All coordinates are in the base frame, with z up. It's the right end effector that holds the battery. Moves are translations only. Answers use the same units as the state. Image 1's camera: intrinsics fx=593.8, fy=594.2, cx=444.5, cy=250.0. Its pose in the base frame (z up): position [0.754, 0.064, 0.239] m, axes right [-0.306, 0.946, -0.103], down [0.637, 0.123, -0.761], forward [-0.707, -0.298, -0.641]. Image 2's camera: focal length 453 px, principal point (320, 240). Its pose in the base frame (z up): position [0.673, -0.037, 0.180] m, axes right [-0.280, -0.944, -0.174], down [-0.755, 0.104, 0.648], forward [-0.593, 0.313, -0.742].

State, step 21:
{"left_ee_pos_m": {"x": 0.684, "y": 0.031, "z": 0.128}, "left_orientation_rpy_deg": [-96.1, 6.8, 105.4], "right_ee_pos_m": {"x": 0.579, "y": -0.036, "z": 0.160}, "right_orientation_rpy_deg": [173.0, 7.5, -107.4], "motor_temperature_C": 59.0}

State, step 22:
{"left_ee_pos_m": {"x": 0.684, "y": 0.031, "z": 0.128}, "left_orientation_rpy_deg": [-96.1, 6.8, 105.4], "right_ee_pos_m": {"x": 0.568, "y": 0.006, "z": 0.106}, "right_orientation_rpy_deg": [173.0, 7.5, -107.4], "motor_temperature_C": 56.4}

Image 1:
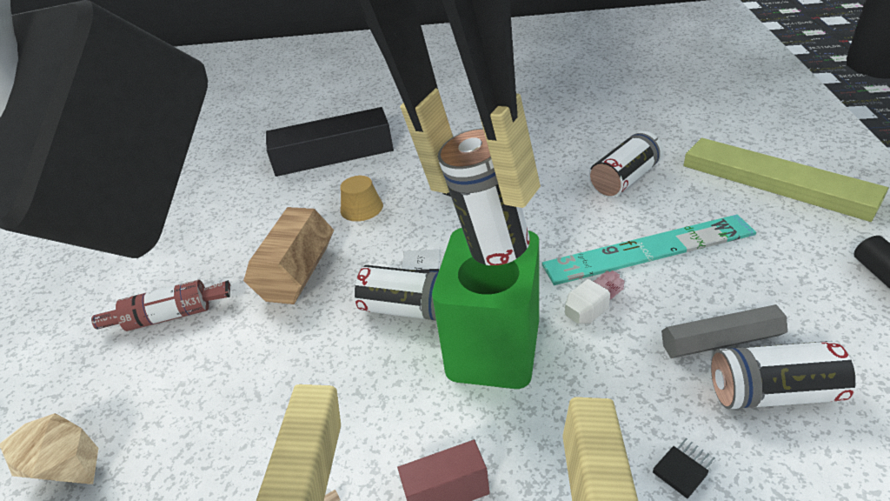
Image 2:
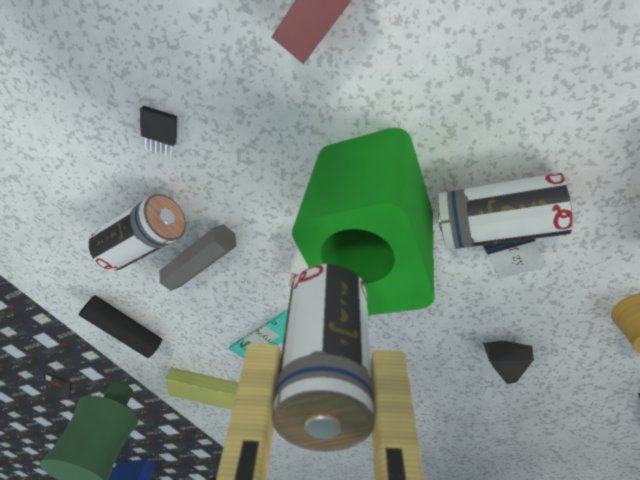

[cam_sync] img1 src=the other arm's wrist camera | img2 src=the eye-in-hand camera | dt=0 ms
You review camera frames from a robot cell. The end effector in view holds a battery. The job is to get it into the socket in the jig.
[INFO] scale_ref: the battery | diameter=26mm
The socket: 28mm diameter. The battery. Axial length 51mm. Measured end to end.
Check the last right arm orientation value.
[173.0, 7.5, -107.4]
